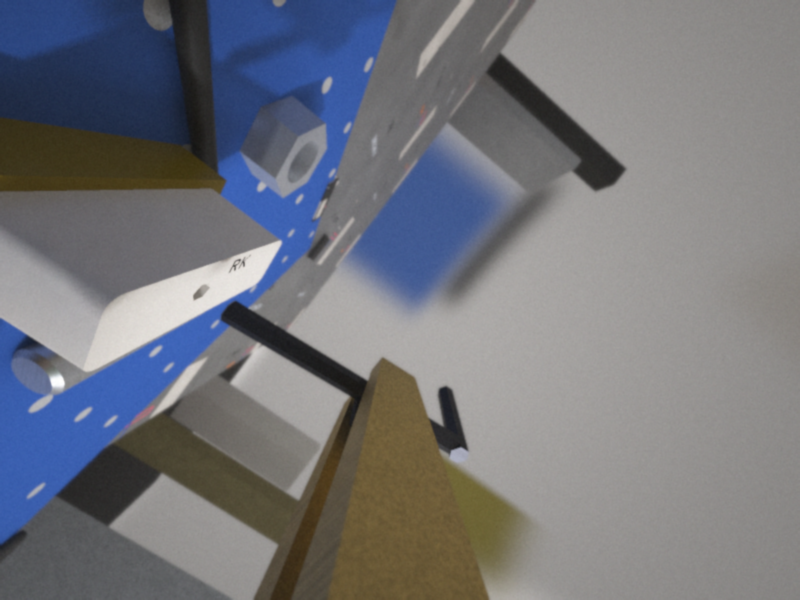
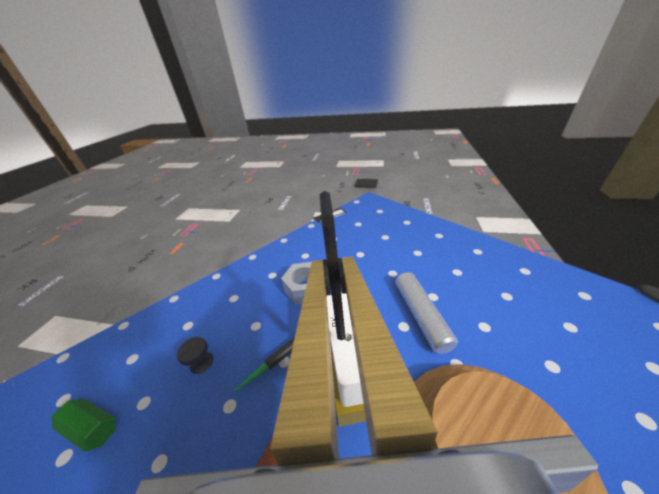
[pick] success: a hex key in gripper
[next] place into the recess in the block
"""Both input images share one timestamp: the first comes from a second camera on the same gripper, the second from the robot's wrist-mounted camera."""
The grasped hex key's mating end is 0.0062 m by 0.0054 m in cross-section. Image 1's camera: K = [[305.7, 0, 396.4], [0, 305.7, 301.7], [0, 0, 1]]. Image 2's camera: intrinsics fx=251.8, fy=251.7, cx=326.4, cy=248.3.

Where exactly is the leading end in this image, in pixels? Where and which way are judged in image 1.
(226, 309)
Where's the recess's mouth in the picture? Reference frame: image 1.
(201, 291)
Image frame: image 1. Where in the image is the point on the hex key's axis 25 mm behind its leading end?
(310, 359)
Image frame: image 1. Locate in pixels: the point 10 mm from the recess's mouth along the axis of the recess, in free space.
(232, 312)
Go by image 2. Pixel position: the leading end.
(341, 337)
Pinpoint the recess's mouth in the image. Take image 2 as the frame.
(347, 337)
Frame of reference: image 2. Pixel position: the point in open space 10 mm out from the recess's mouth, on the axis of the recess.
(347, 327)
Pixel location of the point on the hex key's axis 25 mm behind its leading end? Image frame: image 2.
(337, 306)
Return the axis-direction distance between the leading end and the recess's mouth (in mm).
10.4
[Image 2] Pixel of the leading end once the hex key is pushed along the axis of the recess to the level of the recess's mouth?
(342, 346)
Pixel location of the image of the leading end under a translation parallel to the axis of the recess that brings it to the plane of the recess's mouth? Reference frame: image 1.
(192, 285)
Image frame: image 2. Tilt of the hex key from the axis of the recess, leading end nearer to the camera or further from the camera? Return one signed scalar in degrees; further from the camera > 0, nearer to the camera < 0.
-6
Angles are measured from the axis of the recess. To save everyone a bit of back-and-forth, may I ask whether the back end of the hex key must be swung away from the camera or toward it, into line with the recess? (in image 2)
Toward
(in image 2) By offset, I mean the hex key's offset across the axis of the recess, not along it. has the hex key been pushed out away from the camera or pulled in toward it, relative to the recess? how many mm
pulled in toward the camera, 6.3 mm
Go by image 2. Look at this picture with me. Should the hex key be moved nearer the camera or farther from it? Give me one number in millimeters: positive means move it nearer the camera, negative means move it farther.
-6.3 mm
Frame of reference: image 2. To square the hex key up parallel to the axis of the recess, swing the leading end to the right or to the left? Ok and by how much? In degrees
1° left
